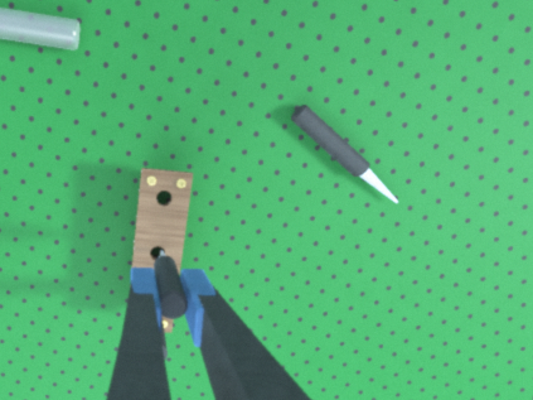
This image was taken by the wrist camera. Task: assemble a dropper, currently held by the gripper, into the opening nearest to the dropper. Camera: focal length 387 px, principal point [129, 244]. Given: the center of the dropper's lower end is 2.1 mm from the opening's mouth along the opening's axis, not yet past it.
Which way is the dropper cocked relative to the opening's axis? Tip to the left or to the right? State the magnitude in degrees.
0 deg
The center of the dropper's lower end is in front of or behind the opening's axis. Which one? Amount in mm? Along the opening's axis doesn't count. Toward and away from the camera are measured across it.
In front, 1.4 mm
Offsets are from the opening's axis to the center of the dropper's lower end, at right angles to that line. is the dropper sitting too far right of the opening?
yes
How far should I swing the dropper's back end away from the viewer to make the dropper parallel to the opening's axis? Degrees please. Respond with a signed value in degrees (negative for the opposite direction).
4
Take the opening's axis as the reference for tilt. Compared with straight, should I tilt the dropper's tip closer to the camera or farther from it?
Closer to the camera.
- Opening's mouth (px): [157, 253]
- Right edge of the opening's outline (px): [165, 252]
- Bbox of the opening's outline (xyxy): [150, 246, 165, 260]
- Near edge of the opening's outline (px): [156, 246]
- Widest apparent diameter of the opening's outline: 15 px
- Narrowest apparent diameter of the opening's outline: 14 px
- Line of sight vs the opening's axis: 18 deg
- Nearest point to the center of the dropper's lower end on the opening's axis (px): [157, 254]
